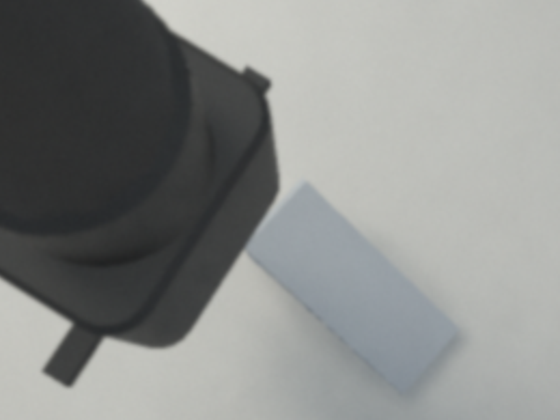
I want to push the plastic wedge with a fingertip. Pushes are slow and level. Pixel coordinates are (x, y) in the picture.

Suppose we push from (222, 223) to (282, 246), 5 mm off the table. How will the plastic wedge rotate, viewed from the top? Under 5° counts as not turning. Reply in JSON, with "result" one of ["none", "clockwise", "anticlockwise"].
{"result": "none"}
